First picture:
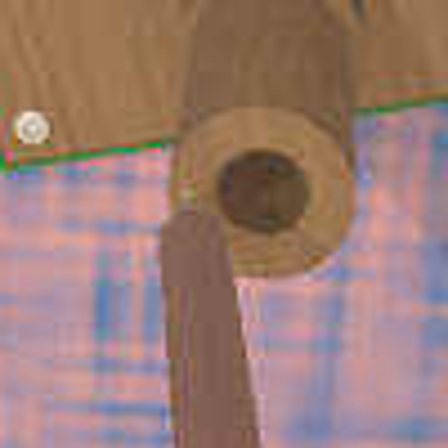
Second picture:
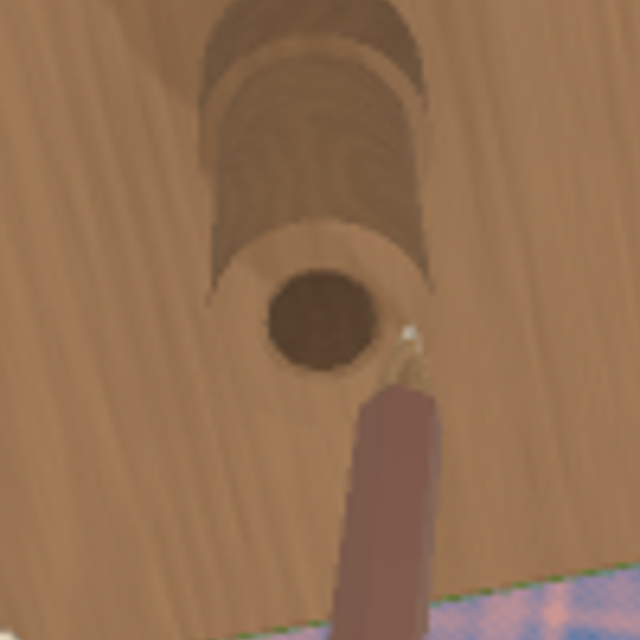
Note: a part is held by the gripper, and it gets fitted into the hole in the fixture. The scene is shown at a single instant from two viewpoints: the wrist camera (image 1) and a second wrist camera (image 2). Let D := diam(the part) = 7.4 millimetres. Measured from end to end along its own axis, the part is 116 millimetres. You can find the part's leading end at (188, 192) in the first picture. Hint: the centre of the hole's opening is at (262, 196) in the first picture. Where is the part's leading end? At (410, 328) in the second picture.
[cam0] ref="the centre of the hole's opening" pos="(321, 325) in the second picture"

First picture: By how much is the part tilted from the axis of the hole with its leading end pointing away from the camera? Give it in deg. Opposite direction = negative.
5.4

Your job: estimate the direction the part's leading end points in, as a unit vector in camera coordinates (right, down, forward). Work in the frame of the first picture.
[-0.21, -0.49, 0.85]

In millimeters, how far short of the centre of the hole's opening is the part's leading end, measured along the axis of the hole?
0.2 mm

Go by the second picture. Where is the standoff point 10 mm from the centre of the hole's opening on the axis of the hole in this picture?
(323, 375)

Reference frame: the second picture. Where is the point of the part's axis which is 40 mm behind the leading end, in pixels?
(382, 593)

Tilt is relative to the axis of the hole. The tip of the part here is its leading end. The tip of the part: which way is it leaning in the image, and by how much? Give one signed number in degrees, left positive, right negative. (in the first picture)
5.0°

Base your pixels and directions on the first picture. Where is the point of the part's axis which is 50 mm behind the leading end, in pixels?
(211, 385)

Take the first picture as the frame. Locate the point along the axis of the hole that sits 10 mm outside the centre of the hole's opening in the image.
(260, 235)

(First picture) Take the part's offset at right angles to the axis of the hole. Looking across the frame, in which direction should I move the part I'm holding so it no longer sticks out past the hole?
To the right.

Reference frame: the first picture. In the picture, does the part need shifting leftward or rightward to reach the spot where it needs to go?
It needs shifting rightward.

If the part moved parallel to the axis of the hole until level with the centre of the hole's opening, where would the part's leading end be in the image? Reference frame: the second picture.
(410, 327)

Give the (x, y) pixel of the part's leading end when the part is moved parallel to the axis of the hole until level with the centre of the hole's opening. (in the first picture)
(188, 191)

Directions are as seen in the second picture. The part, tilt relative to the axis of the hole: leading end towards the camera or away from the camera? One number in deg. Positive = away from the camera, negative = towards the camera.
-4.4

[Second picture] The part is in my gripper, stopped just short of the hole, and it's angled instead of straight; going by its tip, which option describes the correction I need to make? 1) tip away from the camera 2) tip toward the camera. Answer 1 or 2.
1
